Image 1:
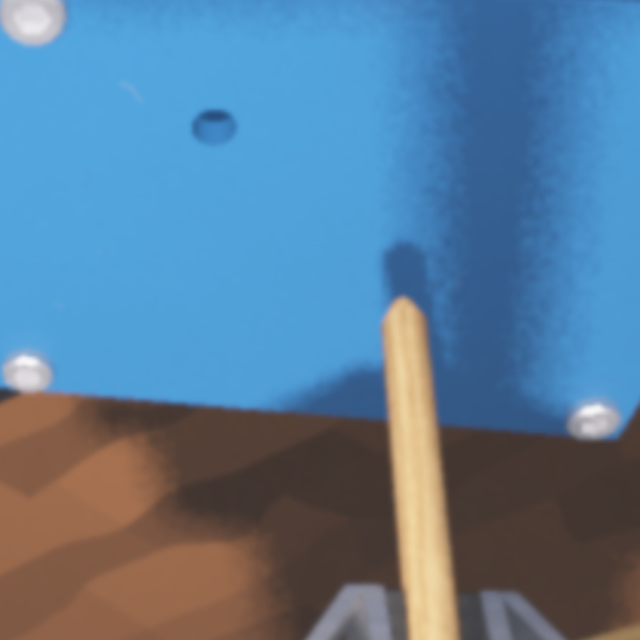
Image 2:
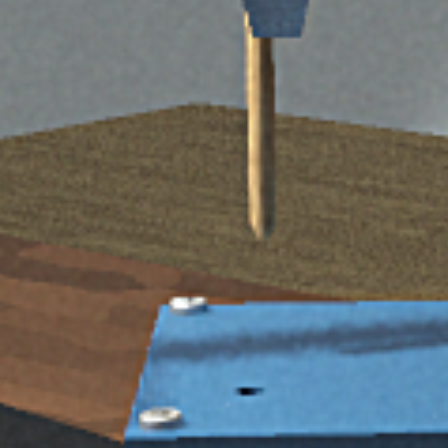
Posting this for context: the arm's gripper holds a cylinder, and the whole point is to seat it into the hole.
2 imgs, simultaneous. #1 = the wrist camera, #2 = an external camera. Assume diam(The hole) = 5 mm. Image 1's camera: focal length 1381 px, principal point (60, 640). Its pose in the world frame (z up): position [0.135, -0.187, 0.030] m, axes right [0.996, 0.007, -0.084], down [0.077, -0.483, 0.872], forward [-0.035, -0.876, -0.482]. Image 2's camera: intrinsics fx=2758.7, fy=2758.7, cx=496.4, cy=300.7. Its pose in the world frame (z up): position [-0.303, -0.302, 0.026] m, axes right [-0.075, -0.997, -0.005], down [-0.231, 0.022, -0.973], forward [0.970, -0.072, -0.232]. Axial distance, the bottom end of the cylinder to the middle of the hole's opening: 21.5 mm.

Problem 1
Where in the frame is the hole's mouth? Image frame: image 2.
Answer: (250, 390)
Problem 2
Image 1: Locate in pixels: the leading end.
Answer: (401, 303)
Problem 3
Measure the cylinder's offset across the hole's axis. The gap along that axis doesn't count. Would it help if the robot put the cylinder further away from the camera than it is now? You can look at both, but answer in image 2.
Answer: No
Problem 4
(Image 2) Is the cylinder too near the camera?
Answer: No
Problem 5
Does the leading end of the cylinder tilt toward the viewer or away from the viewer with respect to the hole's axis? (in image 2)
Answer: Toward
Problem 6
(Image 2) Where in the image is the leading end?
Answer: (264, 238)
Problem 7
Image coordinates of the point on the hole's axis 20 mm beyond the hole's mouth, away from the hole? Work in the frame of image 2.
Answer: (247, 273)
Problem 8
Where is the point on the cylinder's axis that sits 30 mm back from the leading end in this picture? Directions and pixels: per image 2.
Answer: (260, 64)
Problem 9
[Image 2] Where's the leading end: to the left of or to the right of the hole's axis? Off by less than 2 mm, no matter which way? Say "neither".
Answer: Right
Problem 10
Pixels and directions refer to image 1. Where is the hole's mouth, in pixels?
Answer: (214, 127)
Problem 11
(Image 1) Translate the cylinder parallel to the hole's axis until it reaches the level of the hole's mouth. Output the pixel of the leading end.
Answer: (395, 158)
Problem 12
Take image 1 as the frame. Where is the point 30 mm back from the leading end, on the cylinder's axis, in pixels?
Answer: (424, 545)
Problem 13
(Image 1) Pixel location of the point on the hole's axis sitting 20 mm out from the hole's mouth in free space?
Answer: (208, 261)
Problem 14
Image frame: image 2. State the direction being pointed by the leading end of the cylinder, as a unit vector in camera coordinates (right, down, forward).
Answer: [0.01, 0.98, 0.20]
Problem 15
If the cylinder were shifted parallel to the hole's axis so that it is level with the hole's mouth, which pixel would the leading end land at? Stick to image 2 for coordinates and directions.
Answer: (267, 359)
